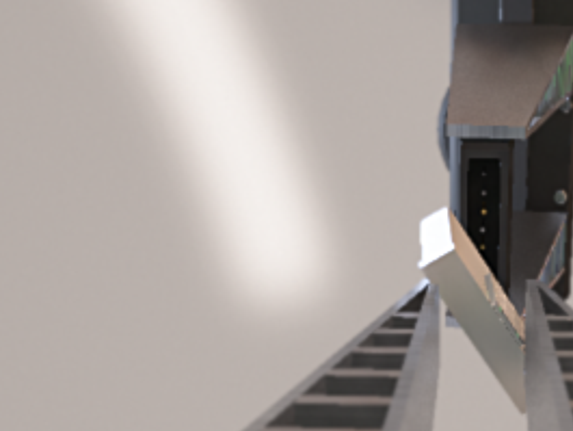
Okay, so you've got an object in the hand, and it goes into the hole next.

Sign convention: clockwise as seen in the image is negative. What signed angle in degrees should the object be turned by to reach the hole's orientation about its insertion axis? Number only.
-31.7
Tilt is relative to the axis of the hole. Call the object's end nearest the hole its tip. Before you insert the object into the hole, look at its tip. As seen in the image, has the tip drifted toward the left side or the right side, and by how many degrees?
The left side, 5.5 degrees
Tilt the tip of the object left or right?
Right
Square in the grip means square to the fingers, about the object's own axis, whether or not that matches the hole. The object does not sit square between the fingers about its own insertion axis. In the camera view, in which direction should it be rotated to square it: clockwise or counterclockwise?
Clockwise
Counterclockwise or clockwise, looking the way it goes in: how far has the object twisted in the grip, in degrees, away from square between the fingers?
counterclockwise, 31.4 degrees
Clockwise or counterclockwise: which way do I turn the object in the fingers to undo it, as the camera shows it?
clockwise
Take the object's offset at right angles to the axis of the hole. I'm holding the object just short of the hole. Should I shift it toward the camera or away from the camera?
I should shift it toward the camera.
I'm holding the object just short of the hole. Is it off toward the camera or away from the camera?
It's off away from the camera.
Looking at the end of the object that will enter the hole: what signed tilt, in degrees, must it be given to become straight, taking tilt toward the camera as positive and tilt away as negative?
-5.2°
